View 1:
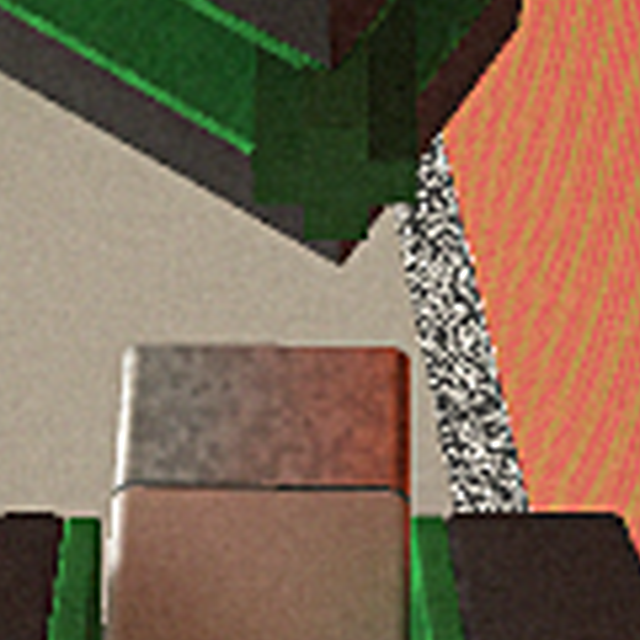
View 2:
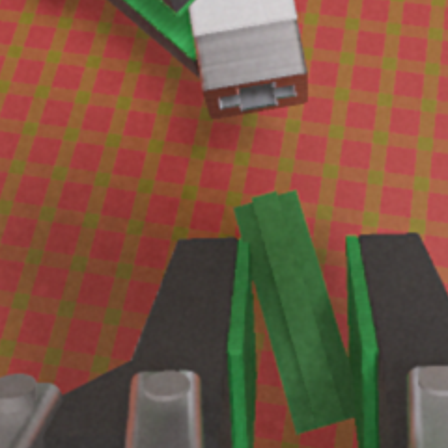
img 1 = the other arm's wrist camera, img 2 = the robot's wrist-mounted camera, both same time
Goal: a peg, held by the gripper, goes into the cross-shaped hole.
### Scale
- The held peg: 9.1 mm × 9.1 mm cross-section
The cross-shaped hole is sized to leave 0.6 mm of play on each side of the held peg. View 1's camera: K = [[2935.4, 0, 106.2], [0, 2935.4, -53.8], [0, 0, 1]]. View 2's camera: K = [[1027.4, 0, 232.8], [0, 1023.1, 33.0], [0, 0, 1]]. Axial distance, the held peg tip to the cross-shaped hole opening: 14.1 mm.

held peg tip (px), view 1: (335, 184)
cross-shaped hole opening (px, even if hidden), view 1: (270, 420)
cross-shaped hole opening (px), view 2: (257, 97)
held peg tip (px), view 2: (265, 201)
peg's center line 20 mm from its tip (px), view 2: (307, 345)
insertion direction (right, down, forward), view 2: [-0.16, -0.92, 0.36]
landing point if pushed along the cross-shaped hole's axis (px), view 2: (248, 105)
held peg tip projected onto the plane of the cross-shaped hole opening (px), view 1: (330, 406)

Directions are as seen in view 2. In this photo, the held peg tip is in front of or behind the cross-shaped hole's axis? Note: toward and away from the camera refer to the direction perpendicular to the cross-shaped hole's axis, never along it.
behind

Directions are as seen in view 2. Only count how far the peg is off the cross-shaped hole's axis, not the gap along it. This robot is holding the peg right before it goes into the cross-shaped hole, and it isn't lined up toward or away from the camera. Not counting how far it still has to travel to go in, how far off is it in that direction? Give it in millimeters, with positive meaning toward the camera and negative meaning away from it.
-3 mm

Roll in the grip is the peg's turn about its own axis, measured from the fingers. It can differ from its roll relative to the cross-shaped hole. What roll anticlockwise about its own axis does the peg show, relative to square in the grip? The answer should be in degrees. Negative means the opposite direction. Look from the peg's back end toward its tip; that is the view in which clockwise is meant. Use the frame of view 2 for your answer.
0

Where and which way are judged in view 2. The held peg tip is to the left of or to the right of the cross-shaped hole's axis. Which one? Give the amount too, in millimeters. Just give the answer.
1 mm left

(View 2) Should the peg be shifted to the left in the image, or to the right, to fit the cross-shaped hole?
It should be shifted to the right.
